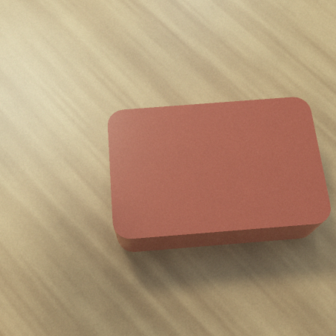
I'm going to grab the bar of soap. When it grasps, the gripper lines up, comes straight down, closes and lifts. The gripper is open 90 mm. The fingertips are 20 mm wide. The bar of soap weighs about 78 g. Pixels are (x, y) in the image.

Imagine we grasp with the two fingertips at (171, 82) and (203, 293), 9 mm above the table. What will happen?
It's held firmly, and lifts cleanly.
